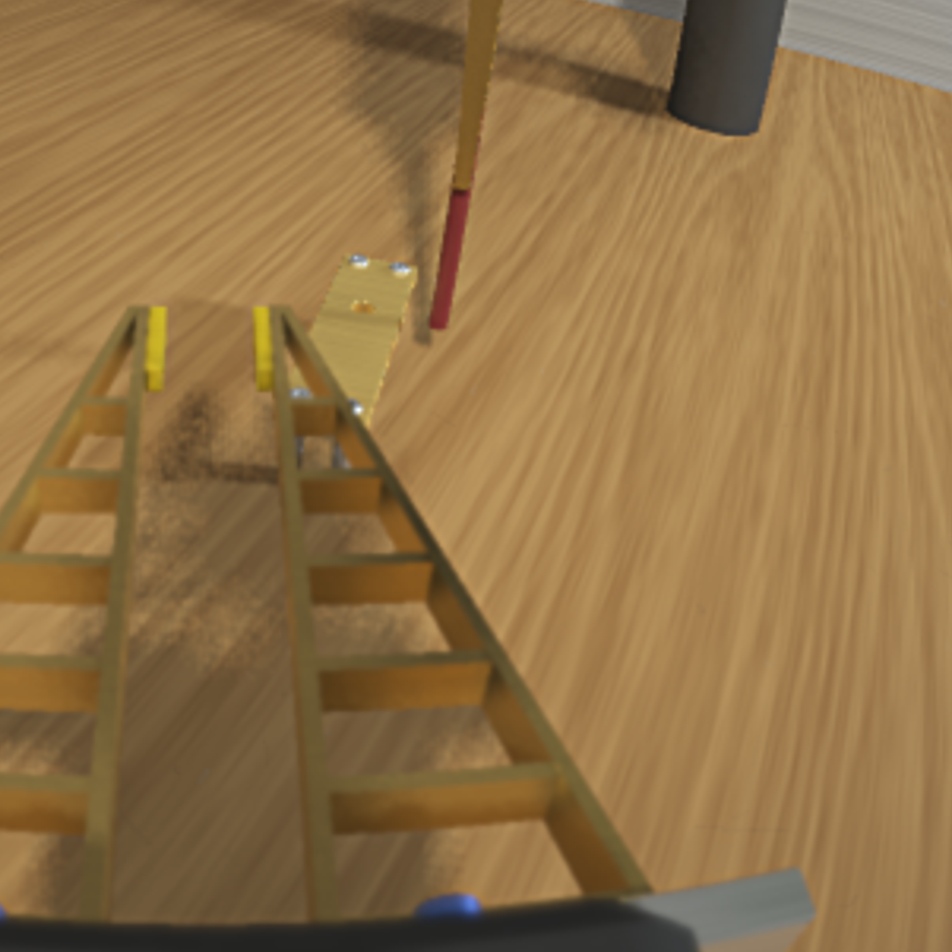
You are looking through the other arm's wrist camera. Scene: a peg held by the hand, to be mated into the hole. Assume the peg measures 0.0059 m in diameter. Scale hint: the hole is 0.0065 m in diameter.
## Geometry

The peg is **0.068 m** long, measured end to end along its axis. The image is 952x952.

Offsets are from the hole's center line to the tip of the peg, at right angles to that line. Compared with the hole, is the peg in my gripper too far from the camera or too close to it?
It's too close to the camera.
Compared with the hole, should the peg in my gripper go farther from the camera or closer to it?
It should go farther from the camera.
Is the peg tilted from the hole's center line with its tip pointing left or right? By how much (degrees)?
0°
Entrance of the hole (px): (363, 307)
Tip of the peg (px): (437, 325)
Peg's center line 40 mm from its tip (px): (459, 203)
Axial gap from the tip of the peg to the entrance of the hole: 0.2 mm
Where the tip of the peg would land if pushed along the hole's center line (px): (437, 325)
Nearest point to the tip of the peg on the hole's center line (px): (363, 307)
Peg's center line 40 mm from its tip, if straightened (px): (458, 203)
